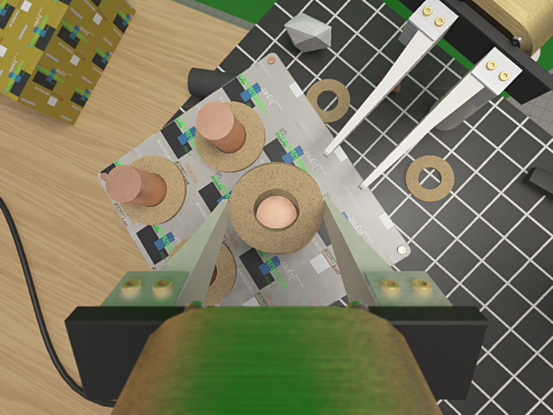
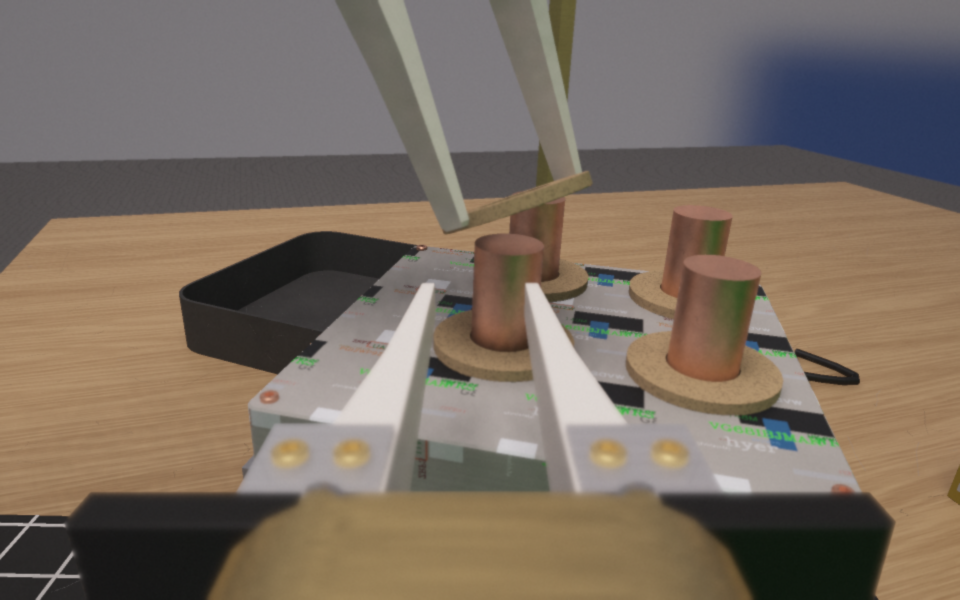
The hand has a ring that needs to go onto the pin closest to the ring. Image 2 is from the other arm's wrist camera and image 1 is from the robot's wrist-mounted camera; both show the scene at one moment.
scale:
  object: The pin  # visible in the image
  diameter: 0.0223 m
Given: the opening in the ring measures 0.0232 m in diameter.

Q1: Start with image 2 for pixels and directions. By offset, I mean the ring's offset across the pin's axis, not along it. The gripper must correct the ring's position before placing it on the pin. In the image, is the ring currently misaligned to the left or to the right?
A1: To the right

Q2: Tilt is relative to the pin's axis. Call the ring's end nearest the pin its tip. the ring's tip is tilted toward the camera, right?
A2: yes

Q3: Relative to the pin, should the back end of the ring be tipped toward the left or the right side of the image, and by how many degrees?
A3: Toward the right side, 22 degrees

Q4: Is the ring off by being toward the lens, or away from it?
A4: Toward the lens, 3.7 mm.

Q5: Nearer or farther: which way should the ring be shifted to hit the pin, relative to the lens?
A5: Farther
